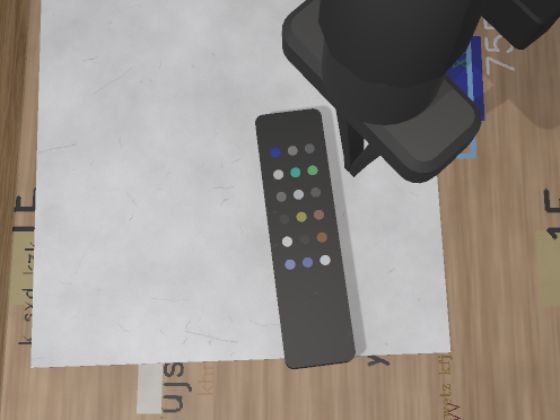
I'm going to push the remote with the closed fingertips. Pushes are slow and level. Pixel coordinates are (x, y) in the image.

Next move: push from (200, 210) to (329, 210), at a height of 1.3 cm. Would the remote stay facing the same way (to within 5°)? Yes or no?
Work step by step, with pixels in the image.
In the image, it goes mostly right.
The center of mass is at (303, 236).
The push's line passes above the center of mass.
Pushing right, above the center of mass, turns it clockwise.
Answer: No
